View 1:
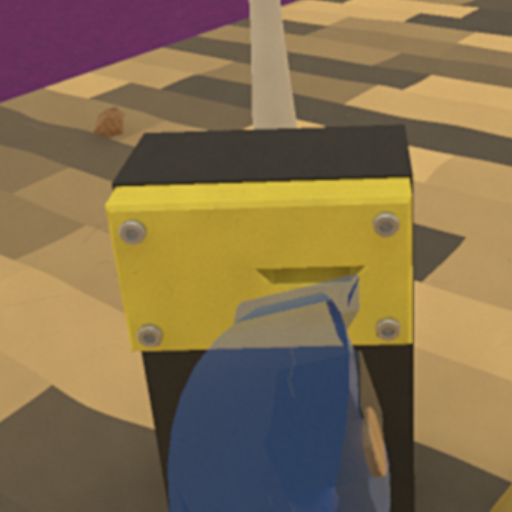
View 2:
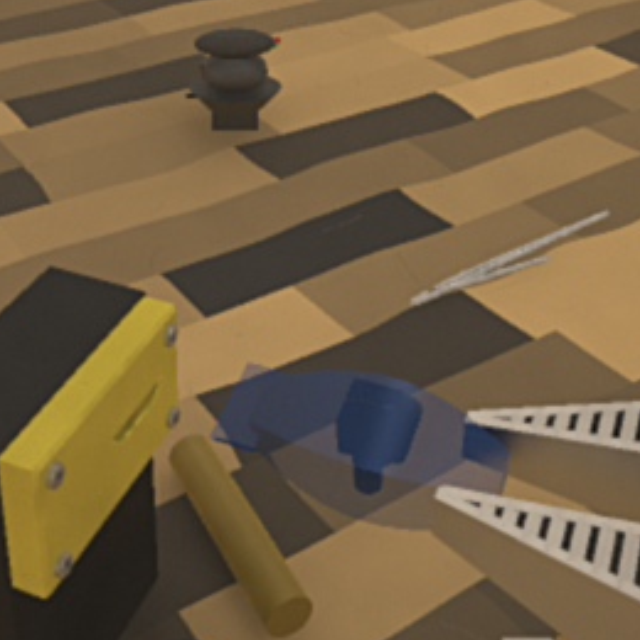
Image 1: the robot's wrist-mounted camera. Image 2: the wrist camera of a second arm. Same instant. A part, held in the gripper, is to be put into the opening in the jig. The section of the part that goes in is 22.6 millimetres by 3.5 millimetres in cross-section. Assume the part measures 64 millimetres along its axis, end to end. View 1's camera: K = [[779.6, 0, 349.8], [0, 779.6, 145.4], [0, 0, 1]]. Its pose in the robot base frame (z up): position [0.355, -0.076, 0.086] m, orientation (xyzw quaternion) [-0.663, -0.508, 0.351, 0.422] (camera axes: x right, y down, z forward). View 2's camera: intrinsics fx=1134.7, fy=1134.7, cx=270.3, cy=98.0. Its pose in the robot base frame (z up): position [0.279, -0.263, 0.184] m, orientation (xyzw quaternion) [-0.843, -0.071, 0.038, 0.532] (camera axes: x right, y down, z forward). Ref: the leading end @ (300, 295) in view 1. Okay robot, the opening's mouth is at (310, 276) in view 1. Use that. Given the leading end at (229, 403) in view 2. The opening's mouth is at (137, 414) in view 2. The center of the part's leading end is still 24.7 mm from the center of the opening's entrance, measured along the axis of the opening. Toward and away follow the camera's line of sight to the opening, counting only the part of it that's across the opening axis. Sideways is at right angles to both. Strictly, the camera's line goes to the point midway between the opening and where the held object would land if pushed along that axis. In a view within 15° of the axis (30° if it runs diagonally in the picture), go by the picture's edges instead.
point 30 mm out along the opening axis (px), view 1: (302, 369)
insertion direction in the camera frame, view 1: [0.00, -0.40, 0.92]
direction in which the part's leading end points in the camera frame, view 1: [0.00, -0.40, 0.91]
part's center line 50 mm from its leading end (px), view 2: (438, 467)
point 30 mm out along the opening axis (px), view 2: (250, 450)
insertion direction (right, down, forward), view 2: [-0.92, -0.18, 0.35]
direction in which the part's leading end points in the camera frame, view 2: [-0.92, -0.18, 0.35]
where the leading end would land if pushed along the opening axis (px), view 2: (136, 375)
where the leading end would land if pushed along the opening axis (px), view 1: (308, 227)
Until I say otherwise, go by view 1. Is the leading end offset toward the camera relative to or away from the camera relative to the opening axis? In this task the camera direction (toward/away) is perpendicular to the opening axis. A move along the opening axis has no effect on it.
toward
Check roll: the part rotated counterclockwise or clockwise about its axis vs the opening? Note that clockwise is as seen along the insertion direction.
counterclockwise
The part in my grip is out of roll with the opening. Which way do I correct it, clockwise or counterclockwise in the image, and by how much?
Clockwise, by 14°.
